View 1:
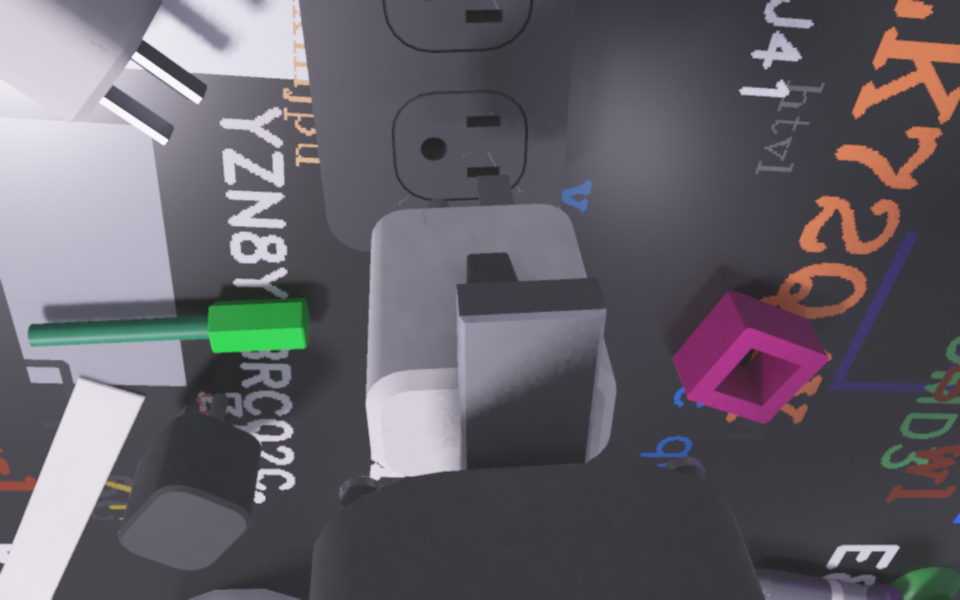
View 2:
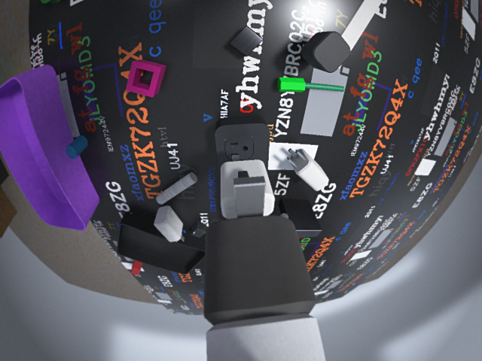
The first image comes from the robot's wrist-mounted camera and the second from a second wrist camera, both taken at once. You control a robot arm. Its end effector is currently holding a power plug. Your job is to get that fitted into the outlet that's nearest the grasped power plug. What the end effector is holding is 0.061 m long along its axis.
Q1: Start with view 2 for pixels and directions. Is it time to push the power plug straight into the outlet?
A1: Yes. It's lined up and straight, so slide it straight in.
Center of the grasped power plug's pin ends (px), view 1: (466, 205)
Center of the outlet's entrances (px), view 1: (460, 148)
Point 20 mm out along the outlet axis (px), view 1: (466, 197)
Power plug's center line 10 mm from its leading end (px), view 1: (470, 234)
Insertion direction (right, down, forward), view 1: [-0.07, -0.63, 0.77]
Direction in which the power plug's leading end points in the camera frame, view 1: [-0.07, -0.63, 0.77]
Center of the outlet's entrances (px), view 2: (239, 148)
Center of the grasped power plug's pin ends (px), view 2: (241, 160)
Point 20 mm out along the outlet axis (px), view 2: (240, 159)
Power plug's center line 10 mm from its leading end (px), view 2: (242, 166)
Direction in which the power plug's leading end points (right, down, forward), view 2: [-0.08, -0.63, 0.78]
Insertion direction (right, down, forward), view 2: [-0.08, -0.63, 0.77]
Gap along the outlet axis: 22.8 mm
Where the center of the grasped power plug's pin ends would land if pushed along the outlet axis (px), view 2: (239, 148)
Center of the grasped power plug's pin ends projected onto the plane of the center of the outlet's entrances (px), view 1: (460, 148)
